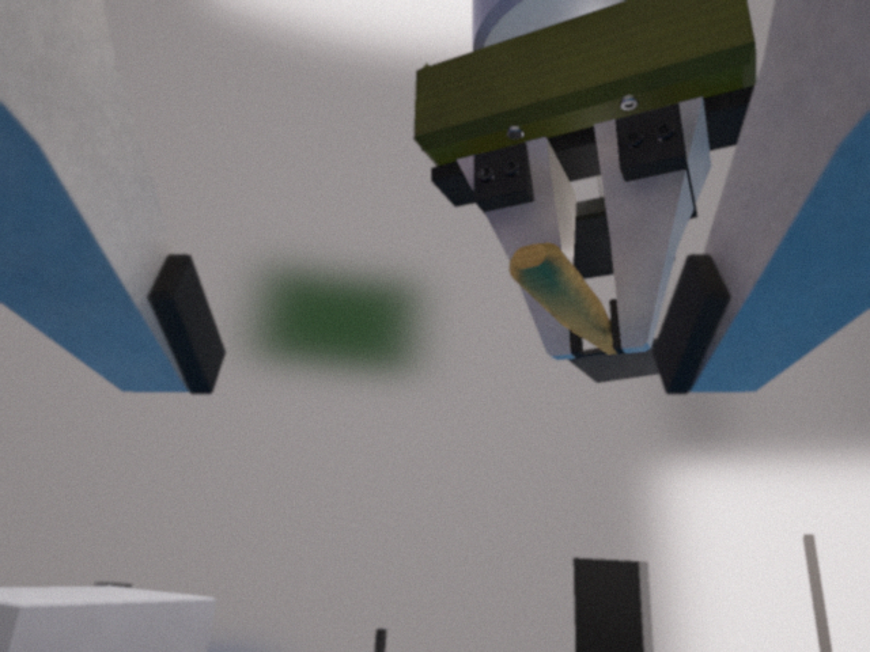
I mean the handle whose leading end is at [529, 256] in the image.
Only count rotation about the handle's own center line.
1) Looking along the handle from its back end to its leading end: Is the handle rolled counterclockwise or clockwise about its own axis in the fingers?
clockwise
